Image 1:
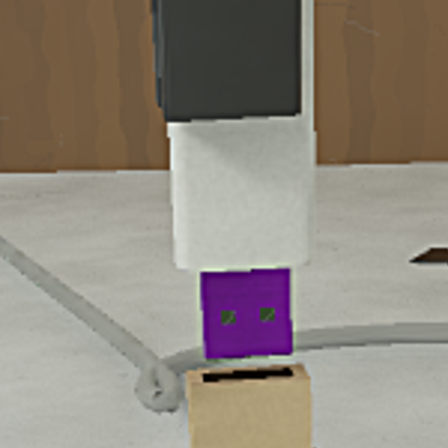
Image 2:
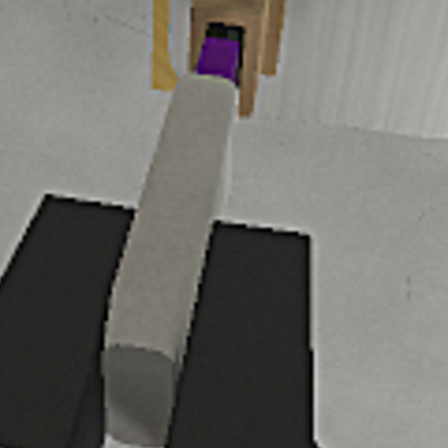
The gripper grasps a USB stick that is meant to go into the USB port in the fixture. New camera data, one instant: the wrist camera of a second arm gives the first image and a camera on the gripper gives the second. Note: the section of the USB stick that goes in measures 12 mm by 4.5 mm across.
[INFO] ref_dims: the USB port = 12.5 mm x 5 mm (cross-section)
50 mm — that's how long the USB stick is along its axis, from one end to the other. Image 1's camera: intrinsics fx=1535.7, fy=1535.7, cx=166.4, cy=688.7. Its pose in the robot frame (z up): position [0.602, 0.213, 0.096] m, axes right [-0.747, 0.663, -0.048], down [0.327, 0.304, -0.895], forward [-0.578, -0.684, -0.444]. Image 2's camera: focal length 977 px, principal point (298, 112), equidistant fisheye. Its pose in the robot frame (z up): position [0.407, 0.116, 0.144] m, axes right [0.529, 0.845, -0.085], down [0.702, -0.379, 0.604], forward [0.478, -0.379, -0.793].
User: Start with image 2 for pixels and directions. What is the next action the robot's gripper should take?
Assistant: It's lined up and straight, so slide it straight in.
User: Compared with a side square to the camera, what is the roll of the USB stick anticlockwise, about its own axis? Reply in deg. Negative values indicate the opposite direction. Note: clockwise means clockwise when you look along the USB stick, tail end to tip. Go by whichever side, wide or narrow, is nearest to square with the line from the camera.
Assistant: 8
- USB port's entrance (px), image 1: (247, 374)
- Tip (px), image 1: (247, 353)
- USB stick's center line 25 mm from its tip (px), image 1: (242, 162)
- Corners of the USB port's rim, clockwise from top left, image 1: (201, 373), (290, 367), (294, 376), (203, 382)
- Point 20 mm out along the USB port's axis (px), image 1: (243, 225)
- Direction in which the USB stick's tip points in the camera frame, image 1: [0.05, 0.89, 0.44]
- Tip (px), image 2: (219, 77)
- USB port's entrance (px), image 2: (222, 64)
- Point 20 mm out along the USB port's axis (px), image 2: (197, 163)
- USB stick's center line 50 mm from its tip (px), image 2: (139, 398)
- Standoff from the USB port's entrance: 3 mm
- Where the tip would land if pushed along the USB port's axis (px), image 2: (222, 64)
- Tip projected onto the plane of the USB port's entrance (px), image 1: (247, 374)
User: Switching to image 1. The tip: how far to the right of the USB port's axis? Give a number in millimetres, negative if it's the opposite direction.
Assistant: 0
